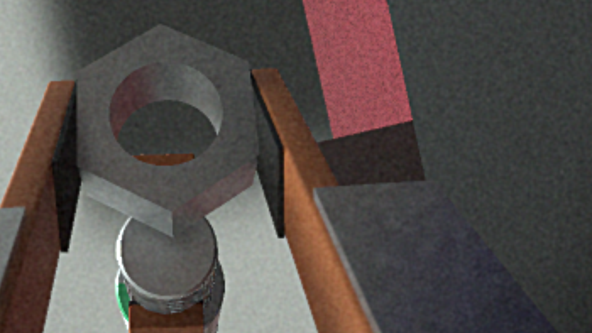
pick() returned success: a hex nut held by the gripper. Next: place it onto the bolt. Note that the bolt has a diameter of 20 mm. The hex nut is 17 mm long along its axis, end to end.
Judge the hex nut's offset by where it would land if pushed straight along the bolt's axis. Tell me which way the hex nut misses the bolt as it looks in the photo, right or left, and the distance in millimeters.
Right, 1.4 millimeters
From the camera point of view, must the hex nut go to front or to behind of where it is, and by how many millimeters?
To front, 19.6 mm
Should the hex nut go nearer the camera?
Yes
